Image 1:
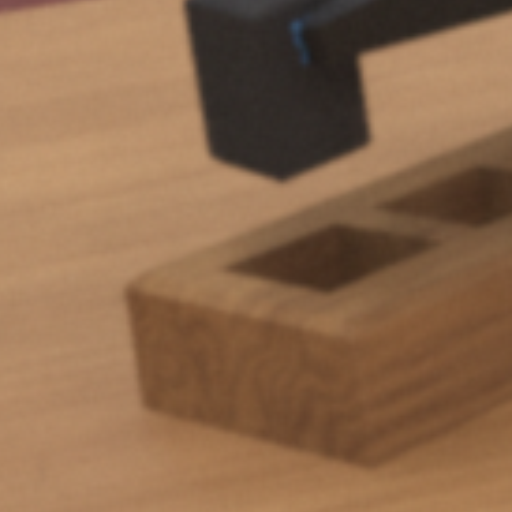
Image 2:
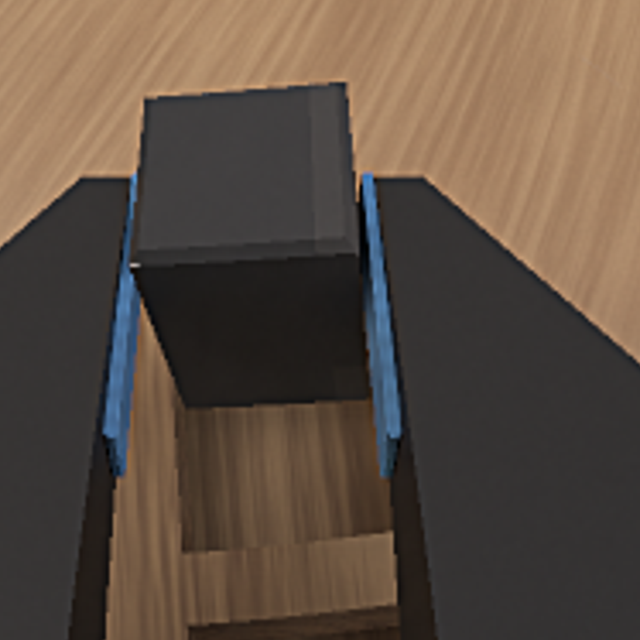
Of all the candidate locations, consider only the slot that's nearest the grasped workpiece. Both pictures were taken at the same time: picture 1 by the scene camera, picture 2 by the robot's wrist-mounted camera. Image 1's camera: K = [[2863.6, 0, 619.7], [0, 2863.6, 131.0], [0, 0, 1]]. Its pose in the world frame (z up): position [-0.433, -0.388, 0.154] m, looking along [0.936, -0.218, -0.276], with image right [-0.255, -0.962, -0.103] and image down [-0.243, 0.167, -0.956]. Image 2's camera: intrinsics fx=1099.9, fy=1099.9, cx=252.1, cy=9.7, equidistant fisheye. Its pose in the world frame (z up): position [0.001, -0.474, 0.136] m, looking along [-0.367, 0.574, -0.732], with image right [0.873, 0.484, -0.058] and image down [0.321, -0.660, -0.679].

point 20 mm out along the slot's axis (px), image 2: [279, 365]
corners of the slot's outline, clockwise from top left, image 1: [218, 270], [335, 222], [444, 243], [328, 293]
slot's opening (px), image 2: [286, 439]
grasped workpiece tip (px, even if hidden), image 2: [278, 330]
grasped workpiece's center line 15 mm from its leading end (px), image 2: [259, 244]
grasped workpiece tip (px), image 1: [291, 154]
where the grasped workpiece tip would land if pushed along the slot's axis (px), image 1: [307, 266]
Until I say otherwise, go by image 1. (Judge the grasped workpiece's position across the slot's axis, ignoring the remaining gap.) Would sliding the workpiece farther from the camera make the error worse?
No
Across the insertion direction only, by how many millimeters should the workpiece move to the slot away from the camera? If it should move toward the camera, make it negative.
+3 mm
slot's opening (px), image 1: [331, 256]
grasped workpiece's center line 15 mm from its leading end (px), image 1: [276, 60]
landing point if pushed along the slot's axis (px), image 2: [284, 398]
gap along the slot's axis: 17 mm
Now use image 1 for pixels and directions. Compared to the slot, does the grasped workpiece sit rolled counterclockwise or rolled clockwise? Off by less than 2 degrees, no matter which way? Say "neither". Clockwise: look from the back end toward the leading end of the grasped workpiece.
clockwise
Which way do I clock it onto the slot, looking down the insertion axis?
Counterclockwise
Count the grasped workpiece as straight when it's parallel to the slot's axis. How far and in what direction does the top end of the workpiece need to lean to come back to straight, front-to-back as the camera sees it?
5° away from the camera
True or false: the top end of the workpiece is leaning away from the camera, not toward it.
False
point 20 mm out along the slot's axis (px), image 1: [314, 129]
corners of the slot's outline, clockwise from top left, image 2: [170, 351], [380, 329], [413, 529], [182, 553]
